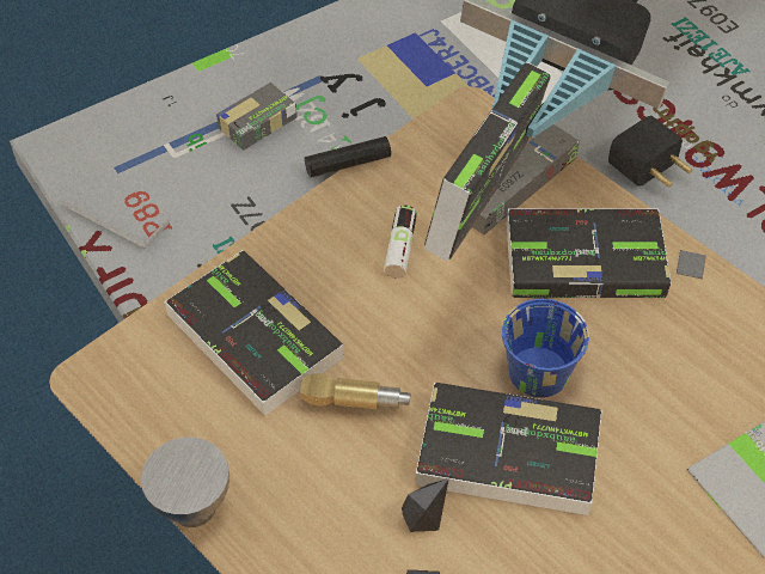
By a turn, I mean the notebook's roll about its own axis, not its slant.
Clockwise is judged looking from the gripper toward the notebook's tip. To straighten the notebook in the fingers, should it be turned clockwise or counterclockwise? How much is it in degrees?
clockwise, 4 deg
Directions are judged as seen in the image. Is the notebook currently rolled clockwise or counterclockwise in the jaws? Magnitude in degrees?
clockwise, 4 deg
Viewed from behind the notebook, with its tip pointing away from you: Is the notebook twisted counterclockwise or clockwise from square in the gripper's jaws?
counterclockwise
